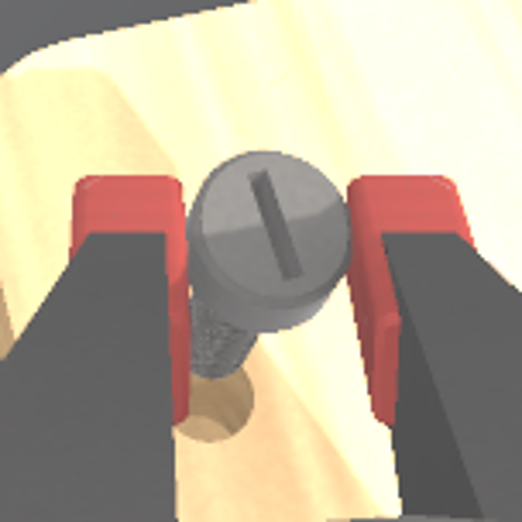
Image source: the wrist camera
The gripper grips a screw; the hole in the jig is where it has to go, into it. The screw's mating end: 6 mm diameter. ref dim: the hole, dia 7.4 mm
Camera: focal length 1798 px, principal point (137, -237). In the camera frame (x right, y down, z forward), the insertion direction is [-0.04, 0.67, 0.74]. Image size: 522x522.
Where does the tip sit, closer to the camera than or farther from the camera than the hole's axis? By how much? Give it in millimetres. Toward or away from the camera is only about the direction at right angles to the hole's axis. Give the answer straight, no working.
Farther, 3.3 mm
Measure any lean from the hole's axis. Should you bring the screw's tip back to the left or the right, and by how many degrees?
The right, 7.0°
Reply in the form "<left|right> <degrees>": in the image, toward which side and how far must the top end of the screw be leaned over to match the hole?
left 7.0
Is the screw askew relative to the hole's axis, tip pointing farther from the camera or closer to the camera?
Farther
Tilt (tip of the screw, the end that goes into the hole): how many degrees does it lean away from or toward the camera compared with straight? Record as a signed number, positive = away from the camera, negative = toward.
3.8°
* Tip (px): (210, 343)
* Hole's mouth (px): (207, 395)
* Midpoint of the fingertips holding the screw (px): (263, 223)
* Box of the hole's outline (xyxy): [160, 350, 254, 442]
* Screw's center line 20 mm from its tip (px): (262, 246)
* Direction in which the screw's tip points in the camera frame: [-0.15, 0.59, 0.79]
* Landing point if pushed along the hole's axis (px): (208, 354)
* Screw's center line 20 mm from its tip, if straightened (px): (231, 221)
